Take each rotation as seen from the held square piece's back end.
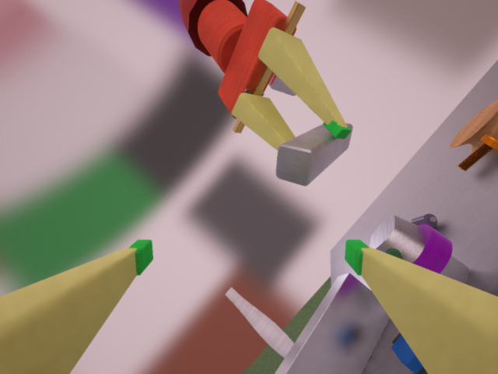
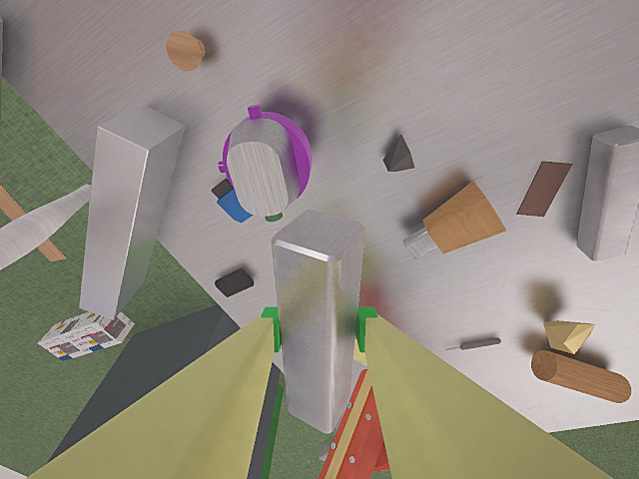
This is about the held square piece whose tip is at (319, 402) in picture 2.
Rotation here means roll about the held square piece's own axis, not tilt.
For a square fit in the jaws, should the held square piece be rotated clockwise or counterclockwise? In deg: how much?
29° counterclockwise

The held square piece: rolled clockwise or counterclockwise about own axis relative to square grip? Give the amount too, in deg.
29° clockwise
